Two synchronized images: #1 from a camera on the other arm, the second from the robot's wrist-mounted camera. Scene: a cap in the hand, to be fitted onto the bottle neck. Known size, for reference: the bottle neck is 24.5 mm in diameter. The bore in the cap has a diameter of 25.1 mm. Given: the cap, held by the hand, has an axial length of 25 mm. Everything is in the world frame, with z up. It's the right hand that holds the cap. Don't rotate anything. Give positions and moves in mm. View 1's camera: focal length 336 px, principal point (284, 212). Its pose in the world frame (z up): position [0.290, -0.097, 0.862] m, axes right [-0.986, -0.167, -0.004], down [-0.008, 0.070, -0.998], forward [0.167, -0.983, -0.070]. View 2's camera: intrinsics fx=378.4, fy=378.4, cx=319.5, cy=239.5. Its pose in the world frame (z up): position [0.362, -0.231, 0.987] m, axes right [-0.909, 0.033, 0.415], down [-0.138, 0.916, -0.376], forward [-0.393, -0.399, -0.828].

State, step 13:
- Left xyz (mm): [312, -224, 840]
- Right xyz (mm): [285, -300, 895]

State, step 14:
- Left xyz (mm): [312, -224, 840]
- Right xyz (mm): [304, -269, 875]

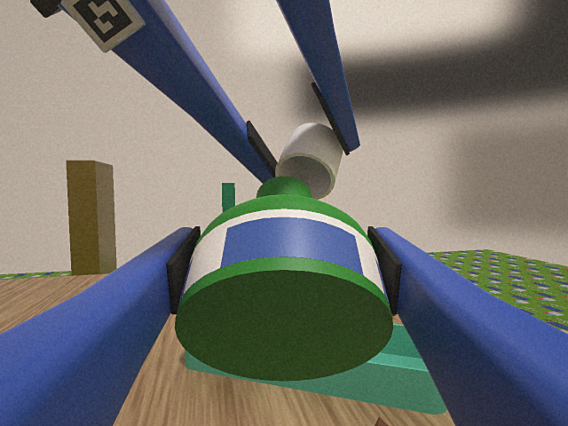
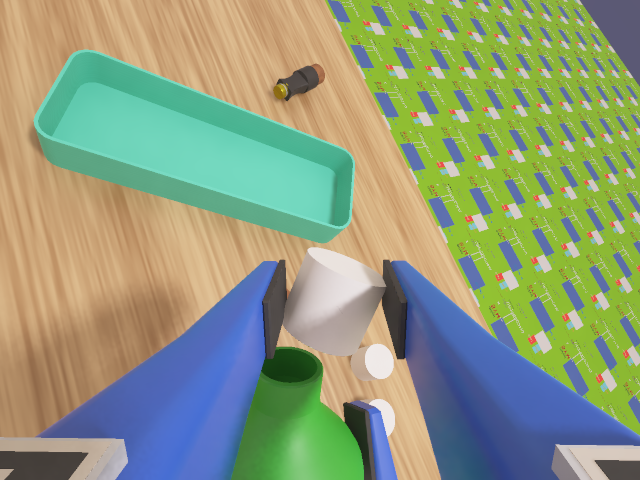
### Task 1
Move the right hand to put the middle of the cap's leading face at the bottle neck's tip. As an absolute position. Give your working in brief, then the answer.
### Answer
Now at [304, -269, 875]
Move by [8, 10, -9]
x: 304 + 8 = 312
y: -269 + 10 = -259
z: 875 - 9 = 866
Final answer: [312, -259, 866]
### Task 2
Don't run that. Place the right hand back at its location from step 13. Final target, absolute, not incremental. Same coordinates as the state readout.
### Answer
[285, -300, 895]
